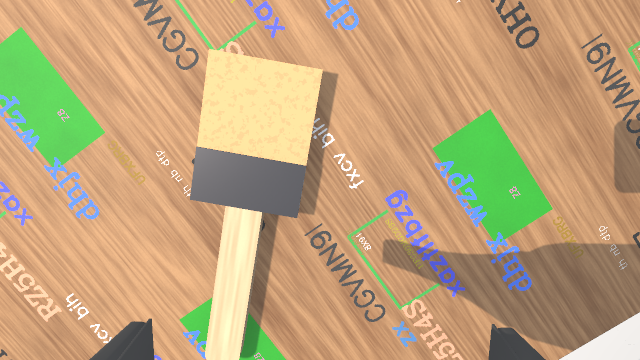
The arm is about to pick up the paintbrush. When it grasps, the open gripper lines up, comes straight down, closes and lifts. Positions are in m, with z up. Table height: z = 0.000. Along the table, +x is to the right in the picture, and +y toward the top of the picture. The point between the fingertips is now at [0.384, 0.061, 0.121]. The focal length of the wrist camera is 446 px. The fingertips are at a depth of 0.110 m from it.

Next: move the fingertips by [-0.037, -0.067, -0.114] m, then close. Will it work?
Yes

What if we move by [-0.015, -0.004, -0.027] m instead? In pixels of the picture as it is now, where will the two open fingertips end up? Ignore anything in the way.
[139, 305] and [408, 309]

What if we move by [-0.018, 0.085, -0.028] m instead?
[103, 0] and [408, 3]

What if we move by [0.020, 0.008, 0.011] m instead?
[224, 336] and [604, 342]

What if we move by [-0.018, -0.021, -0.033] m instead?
[139, 343] and [391, 347]
